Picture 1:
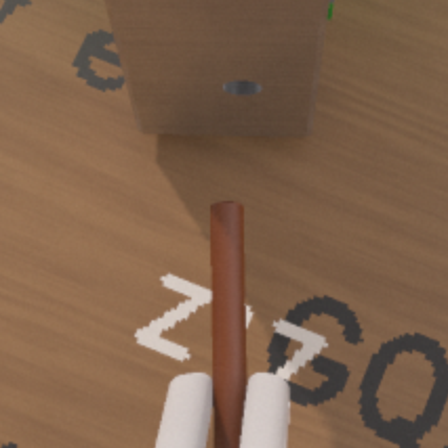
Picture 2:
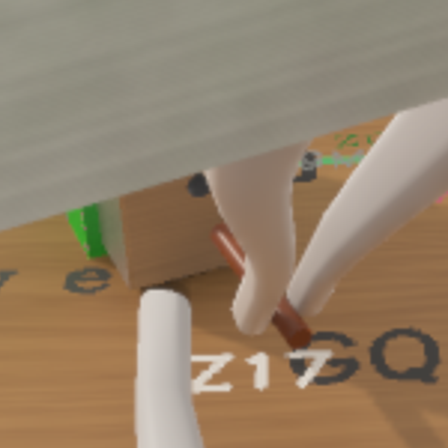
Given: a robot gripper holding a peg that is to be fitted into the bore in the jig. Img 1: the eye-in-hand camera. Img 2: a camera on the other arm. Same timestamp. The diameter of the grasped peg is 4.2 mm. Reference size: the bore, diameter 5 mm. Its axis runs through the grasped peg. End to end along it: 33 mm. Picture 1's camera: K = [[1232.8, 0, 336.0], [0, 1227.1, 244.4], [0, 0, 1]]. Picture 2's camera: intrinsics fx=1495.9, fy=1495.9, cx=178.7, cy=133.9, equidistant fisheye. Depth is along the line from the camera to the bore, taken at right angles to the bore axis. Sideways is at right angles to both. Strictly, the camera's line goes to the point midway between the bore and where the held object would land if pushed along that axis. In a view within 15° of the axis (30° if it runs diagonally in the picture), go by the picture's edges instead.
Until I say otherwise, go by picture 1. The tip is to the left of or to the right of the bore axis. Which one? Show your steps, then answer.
Tip at (226, 204), bore at (242, 88)
Gap along the axis ≈ 15.3 mm
Pushed straight in, it lands at (229, 91)
Its miss has a component of 12.6 px to the left
Scale that way ≈ 7.81 px/mm
Offset = 12.6 / 7.81 = 1.6 mm
Final answer: Left
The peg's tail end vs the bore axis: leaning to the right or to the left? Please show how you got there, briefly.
Tip at (226, 204)
30 mm back along its center line: (230, 444)
If it were straight, that would be at (220, 443)
The difference has a component of 10.0 px to the right
At about 8.34 px/mm, that's 10.0 / 8.34 = 1.2 mm
Its tail end leans asin(1.2 / 30) = 2° that way, so its tip points to the left
Final answer: Right
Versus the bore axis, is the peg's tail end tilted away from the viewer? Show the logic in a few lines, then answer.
If it were straight, the peg would be seen about 73° from end-on
It's seen about 77° from end-on
Its tail end leans 77 - 73 = 4° away from the viewer, so its tip points toward the viewer
Final answer: Yes
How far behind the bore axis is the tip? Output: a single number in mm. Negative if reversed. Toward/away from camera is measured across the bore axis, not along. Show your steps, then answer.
Picture 1: tip at (226, 204), bore at (242, 88)
Picture 2: tip at (220, 232), bore at (200, 185)
Let g be the gap along the axis, d the offset away from picture 1's camera, and s the offset to the right in picture 1
s ≈ -1.6 mm
In picture 1 it looks 14.7 mm out along the axis: 0.93 g + 0.38 d = 14.7
In picture 2 it looks 8.6 mm out along the axis: 0.54 g + 0.74 d + 0.41 s = 8.6
Solving: g = 15.2 mm, d = 1.4 mm
Final answer: 1.4
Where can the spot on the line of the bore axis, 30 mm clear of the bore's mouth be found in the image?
(237, 316)
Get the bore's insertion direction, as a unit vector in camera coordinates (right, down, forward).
[0.00, -0.97, 0.26]
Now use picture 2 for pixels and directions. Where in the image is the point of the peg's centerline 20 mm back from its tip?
(267, 294)
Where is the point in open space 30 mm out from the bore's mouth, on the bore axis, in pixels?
(260, 264)
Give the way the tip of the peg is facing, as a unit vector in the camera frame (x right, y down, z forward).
[-0.35, -0.45, 0.82]
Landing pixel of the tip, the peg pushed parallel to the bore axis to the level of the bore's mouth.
(192, 193)
